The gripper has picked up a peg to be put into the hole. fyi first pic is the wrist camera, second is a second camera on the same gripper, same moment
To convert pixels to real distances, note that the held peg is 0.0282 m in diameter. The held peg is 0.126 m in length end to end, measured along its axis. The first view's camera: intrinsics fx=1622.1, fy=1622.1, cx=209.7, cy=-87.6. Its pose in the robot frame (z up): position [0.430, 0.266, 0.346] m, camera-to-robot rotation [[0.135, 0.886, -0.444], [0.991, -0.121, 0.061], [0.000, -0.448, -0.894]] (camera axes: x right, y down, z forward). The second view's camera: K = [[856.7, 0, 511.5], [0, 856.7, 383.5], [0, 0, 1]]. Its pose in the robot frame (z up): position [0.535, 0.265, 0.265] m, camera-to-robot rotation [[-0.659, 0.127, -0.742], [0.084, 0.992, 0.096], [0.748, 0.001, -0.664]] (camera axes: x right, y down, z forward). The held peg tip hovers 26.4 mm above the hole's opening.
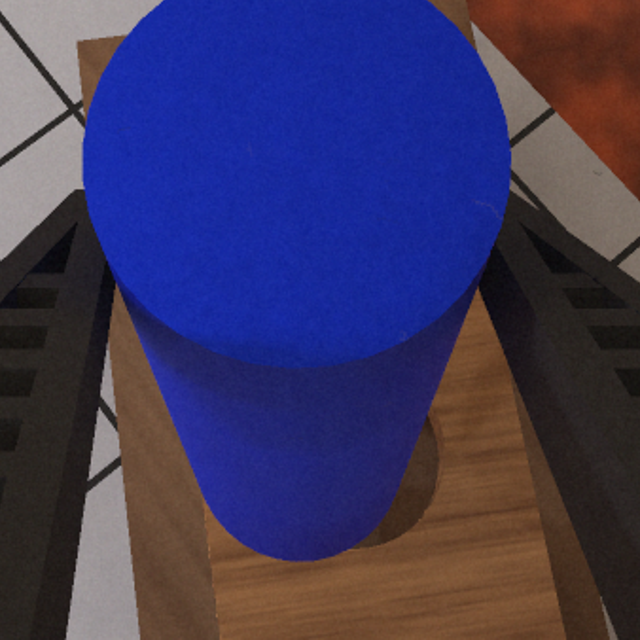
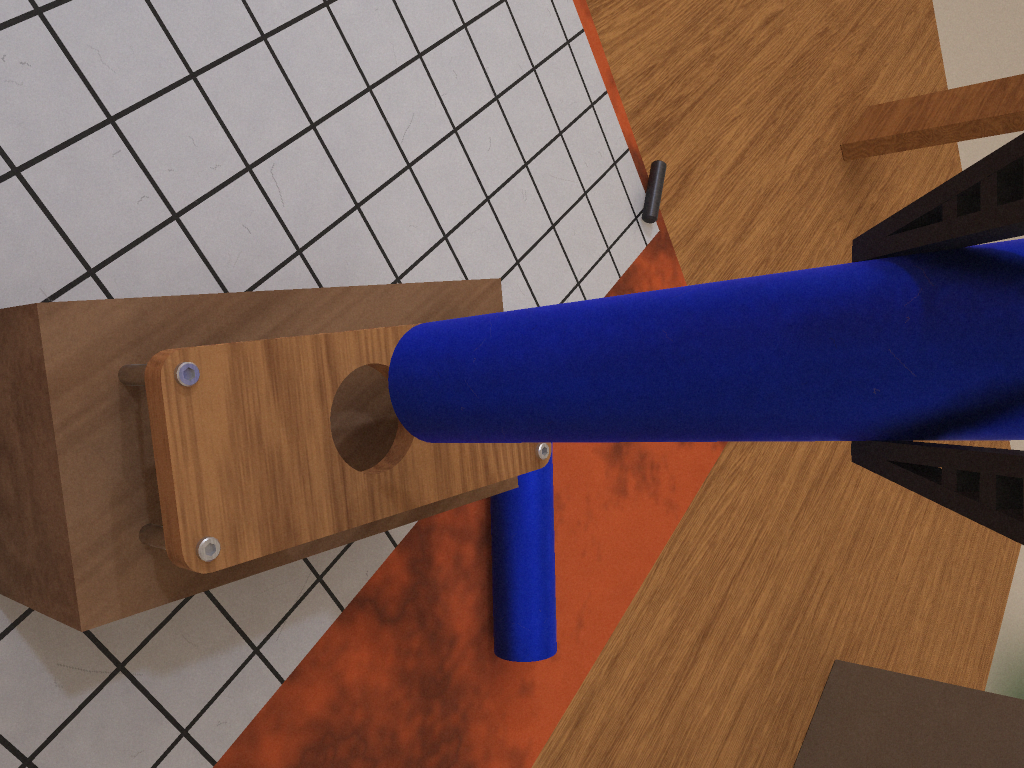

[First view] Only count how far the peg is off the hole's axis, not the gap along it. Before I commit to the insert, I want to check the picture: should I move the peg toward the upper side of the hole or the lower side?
Move it toward the upper side in the picture.
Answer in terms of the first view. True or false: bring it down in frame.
False
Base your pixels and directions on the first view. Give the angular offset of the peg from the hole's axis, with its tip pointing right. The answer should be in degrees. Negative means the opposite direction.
3
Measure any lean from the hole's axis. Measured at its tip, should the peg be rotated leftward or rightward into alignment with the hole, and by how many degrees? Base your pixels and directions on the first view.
Leftward, 3°
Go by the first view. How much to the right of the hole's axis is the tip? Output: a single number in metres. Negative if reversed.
-0.009
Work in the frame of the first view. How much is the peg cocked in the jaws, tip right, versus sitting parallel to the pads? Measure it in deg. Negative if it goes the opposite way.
3
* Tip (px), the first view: (298, 449)
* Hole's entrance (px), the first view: (350, 447)
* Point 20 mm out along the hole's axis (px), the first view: (361, 425)
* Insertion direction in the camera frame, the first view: [0.00, 0.45, 0.89]
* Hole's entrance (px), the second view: (375, 418)
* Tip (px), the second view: (434, 382)
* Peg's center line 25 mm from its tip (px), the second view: (515, 376)
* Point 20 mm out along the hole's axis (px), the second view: (428, 420)
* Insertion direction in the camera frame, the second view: [-0.75, 0.00, 0.66]
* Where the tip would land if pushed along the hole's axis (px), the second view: (363, 382)
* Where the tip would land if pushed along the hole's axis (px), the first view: (289, 476)
